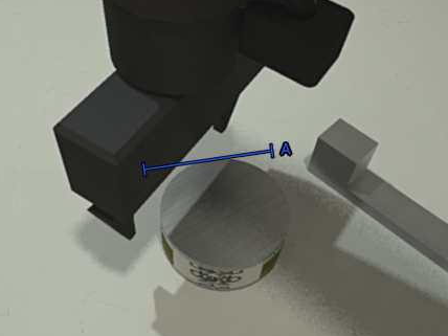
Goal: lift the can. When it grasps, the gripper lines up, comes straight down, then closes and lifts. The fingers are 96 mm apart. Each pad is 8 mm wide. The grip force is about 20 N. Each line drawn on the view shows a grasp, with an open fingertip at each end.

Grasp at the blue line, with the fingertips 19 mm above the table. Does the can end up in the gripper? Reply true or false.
false
